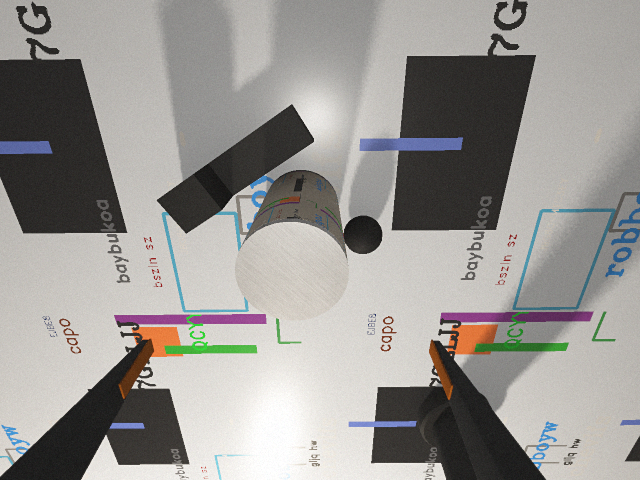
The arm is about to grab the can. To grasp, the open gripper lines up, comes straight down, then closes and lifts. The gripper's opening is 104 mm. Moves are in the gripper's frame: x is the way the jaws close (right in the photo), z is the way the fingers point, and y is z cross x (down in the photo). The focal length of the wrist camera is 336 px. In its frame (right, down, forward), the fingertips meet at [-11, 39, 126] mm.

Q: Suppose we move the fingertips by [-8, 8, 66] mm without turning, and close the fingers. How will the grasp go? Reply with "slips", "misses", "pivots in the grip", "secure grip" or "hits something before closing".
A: misses

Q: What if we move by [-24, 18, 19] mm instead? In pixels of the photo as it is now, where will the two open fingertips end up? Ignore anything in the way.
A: [127, 345] and [358, 346]

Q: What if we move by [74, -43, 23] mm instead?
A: [351, 217] and [619, 218]

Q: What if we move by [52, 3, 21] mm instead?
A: [296, 316] and [533, 317]

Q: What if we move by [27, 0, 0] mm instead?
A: [224, 344] and [501, 345]

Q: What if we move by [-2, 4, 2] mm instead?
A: [151, 348] and [420, 349]

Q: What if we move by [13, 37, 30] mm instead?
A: [219, 359] and [426, 360]

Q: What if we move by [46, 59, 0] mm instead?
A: [281, 447] and [512, 448]
